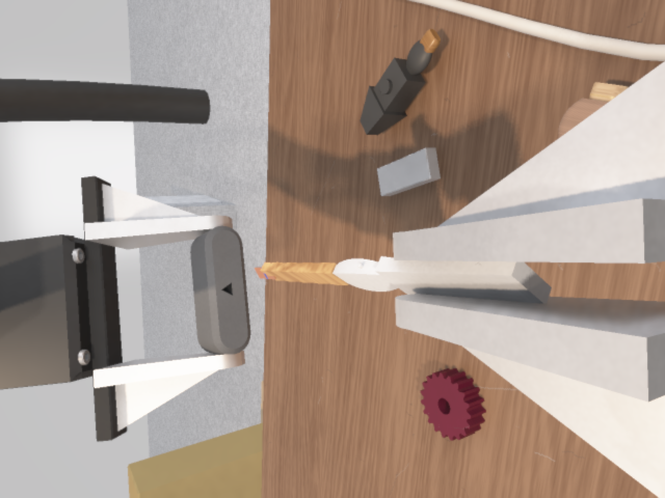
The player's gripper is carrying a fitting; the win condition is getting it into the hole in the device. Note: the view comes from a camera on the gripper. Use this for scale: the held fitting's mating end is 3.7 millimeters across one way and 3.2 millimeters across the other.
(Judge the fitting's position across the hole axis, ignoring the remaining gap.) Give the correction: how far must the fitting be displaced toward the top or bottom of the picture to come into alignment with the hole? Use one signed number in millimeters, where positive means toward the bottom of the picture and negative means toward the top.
+3.0 mm
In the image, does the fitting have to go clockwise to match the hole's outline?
No.
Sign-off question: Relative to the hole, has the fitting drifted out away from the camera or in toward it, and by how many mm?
Out away from the camera, 0.7 mm
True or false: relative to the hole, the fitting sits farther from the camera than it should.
True
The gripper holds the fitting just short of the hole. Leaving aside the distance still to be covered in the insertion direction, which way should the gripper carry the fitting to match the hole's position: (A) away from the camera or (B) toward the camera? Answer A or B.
B
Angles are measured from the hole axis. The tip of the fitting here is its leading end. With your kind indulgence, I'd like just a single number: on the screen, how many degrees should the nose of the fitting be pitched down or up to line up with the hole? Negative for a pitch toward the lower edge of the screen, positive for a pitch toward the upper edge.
-8°
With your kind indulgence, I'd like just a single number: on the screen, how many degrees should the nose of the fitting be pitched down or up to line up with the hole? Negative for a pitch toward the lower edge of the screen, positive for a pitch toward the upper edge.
-8°
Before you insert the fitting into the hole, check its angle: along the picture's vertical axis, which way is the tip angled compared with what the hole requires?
Up
